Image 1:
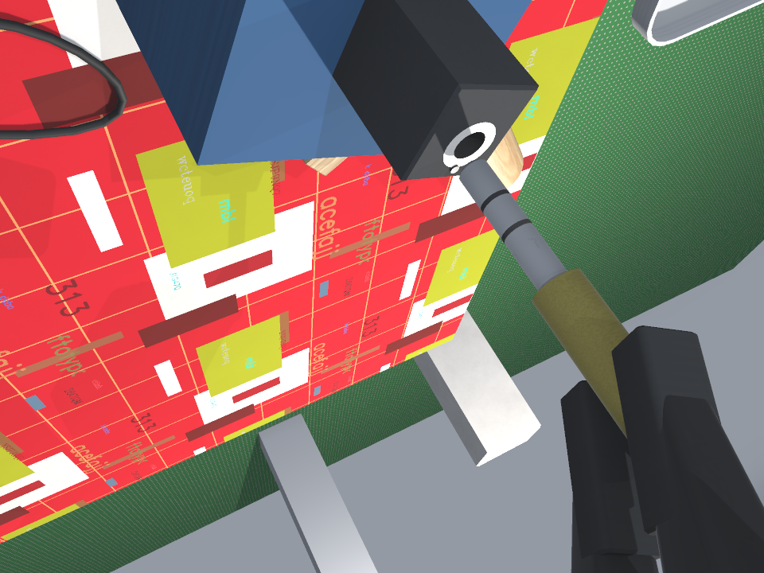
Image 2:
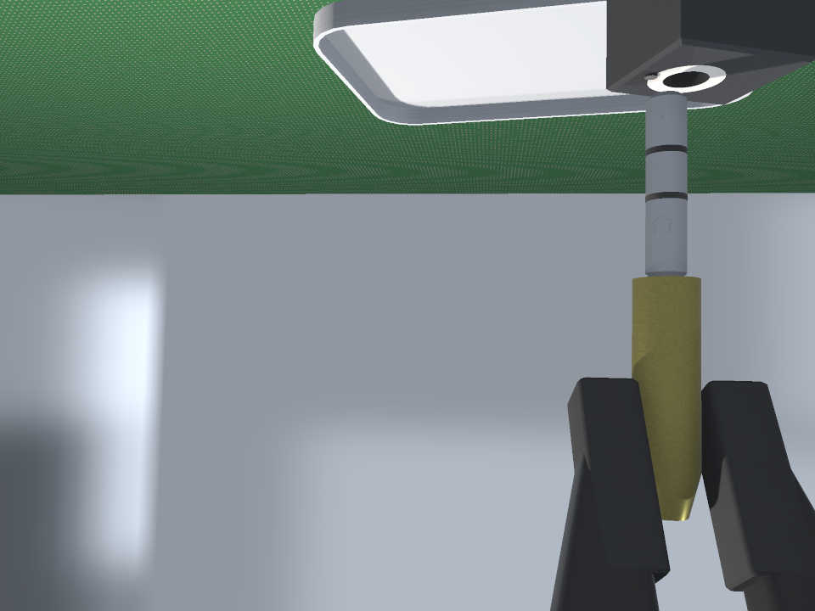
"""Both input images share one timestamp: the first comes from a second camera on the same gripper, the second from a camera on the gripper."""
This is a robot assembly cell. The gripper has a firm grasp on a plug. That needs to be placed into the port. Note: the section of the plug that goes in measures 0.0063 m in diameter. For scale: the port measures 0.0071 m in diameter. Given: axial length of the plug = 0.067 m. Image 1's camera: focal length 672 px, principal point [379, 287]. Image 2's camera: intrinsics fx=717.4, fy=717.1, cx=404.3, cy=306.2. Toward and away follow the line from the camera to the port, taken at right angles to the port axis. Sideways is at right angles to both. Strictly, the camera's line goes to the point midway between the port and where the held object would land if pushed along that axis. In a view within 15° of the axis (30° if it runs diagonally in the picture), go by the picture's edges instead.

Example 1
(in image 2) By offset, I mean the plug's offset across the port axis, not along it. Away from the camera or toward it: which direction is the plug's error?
Toward the camera.

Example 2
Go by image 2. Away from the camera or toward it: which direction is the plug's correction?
Away from the camera.

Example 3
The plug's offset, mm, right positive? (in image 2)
-3.0 mm

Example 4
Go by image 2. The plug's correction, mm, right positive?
3.0 mm
